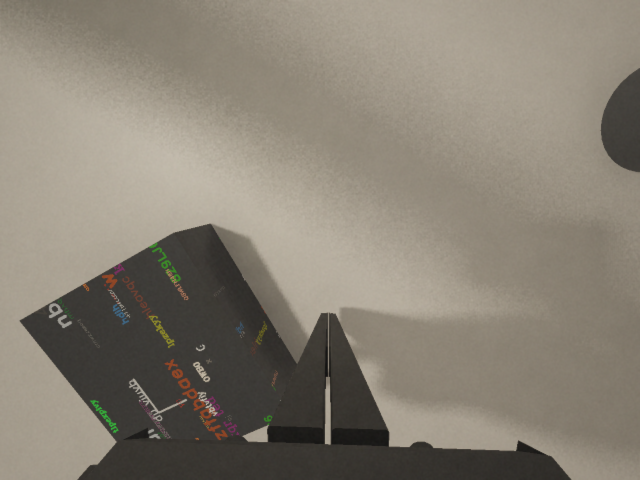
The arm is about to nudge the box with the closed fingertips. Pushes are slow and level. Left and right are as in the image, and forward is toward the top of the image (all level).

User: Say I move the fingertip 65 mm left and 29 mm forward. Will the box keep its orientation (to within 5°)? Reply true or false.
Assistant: false

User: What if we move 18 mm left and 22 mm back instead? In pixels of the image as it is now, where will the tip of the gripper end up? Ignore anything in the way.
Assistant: [292, 363]

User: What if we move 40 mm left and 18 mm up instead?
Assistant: [233, 344]

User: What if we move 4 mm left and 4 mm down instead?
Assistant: [319, 320]
